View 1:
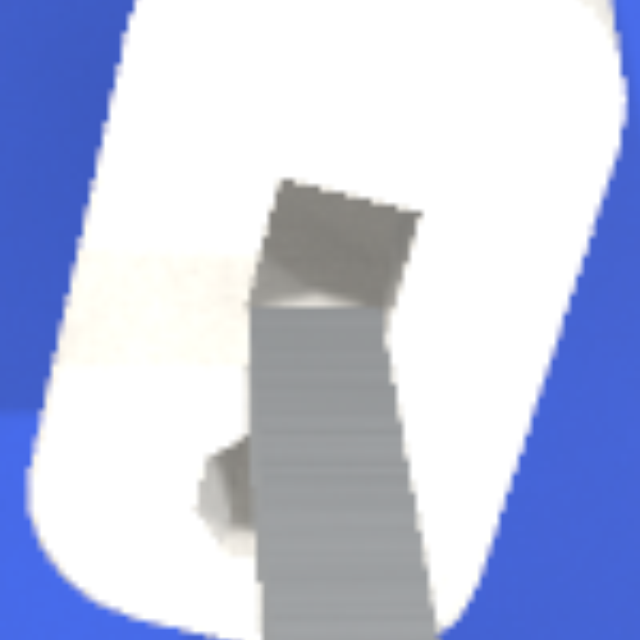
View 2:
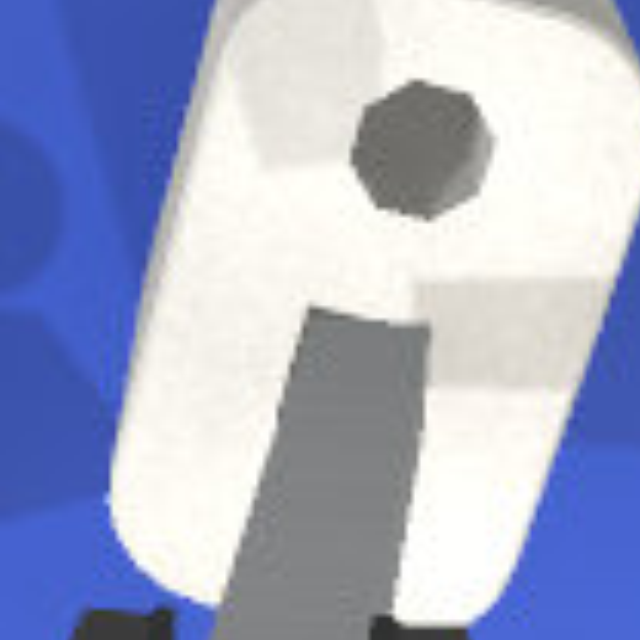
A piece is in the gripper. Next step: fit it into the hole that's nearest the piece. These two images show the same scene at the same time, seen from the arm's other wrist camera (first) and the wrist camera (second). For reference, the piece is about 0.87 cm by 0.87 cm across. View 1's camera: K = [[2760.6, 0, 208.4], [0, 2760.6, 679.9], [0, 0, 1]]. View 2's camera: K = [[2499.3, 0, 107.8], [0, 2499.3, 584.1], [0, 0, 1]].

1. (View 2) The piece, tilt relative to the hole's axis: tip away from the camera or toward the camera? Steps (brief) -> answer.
Tip at [367, 376]
30 mm back along its center line: [328, 540]
If it were straight, that would be at [376, 555]
The difference has a component of 16.0 px toward the camera
At about 14.35 px/mm, that's 16.0 / 14.35 = 1.1 mm
Its rear end leans asin(1.1 / 30) = 2° that way, so its tip points away from the camera
Answer: Away

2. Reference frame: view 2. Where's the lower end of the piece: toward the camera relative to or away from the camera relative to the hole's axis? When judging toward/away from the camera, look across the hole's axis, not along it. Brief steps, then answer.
View 2: tip at [367, 376], hole at [353, 377]
View 1: tip at [313, 368], hole at [332, 262]
Let g be the gap along the axis, d the offset away from view 2's camera, and s the offset to the right in view 2
s ≈ 1.1 mm
In view 2 it looks -0.1 mm out along the axis: 0.37 g + 0.93 d - 0.01 s = -0.1
In view 1 it looks 7.0 mm out along the axis: 0.36 g - 0.92 d + 0.17 s = 7.0
Solving: g = 9.3 mm, d = -3.8 mm
Answer: Toward

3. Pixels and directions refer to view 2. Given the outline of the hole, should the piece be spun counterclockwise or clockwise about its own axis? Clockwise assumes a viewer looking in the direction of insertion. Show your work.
Across its tip, its midline runs from [308, 372] to [426, 380]
Matched to the hole, that would run from [310, 359] to [424, 392]
So it's rolled about 13° counterclockwise
Answer: Clockwise

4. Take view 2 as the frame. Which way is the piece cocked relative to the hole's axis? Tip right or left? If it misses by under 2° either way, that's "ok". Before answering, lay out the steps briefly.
Tip at [367, 376]
30 mm back along its center line: [328, 540]
If it were straight, that would be at [376, 555]
The difference has a component of 47.9 px left
At about 16.02 px/mm, that's 47.9 / 16.02 = 3.0 mm
Its rear end leans asin(3.0 / 30) = 6° that way, so its tip points right
Answer: Right
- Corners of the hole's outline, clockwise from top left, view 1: [279, 176], [422, 213], [384, 344], [245, 309]
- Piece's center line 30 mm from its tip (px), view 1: [340, 593]
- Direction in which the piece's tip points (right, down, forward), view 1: [-0.02, -0.52, 0.85]
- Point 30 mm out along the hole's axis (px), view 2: [359, 546]
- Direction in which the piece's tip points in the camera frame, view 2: [0.17, -0.42, 0.89]
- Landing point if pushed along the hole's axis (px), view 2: [365, 331]
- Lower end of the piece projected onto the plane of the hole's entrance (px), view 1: [320, 314]
